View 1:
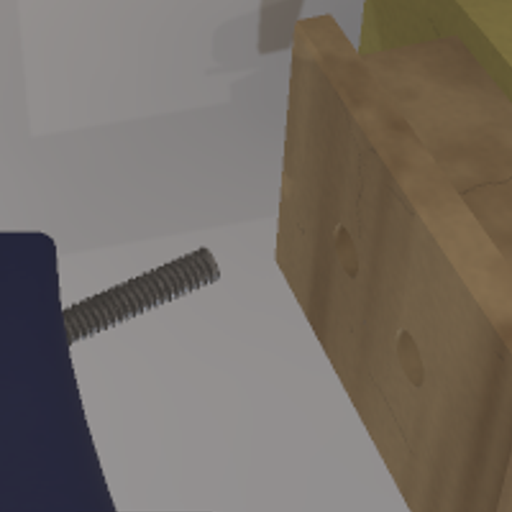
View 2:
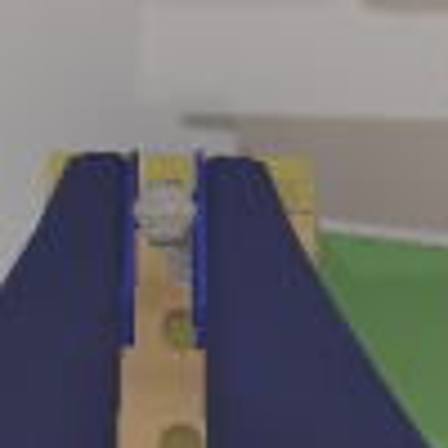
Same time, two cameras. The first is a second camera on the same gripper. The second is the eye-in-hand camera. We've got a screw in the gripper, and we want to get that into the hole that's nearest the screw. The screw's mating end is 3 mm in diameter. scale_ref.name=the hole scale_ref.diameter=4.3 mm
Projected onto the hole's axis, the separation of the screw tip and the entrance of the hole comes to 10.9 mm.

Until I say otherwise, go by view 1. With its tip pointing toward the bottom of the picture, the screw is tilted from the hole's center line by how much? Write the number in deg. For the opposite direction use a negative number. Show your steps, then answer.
Tip at (212, 263)
10 mm back along its center line: (99, 312)
If it were straight, that would be at (92, 290)
The difference has a component of 22.6 px toward the bottom of the picture
At about 13.13 px/mm, that's 22.6 / 13.13 = 1.7 mm
Its rear end leans asin(1.7 / 10) = 10° that way, so its tip points toward the top of the picture
=> -10
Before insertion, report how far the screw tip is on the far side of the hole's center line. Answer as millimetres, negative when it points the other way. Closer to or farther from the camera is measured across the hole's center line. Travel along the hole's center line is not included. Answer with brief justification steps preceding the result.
View 1: tip at (212, 263), hole at (346, 250)
View 2: tip at (189, 273), hole at (182, 329)
Let g be the gap along the axis, d the offset away from view 1's camera, and s the offset downward in view 1
s ≈ -1.5 mm
In view 1 it looks 10.4 mm out along the axis: 0.94 g + 0.34 d = 10.4
In view 2 it looks 0.4 mm across the axis (right is positive): -0.8 d - 0.59 s = 0.4
Solving: g = 10.8 mm, d = 0.6 mm
=> 0.6
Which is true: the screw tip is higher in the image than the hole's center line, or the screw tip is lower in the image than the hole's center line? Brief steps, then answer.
Tip at (212, 263), hole at (346, 250)
Gap along the axis ≈ 10.9 mm
Pushed straight in, it lands at (338, 233)
Its miss has a component of 18.8 px toward the top of the picture
Scale that way ≈ 12.8 px/mm
Offset = 18.8 / 12.8 = 1.5 mm
=> Higher
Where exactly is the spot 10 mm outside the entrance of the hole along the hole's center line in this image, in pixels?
(229, 278)
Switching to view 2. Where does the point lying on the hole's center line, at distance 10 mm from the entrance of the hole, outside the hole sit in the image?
(184, 293)
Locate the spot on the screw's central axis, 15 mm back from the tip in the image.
(172, 230)
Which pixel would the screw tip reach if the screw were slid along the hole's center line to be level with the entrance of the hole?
(187, 313)
